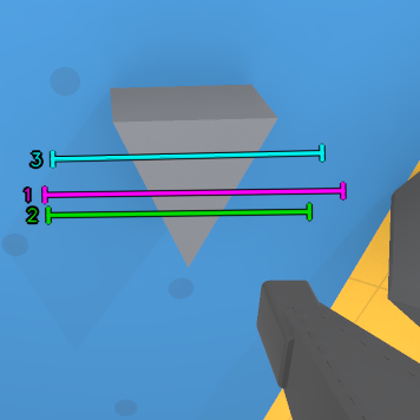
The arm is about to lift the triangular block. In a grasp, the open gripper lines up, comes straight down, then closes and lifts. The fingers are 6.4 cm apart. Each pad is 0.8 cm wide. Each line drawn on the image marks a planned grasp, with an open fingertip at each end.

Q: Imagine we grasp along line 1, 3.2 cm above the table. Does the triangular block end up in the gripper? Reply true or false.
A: false
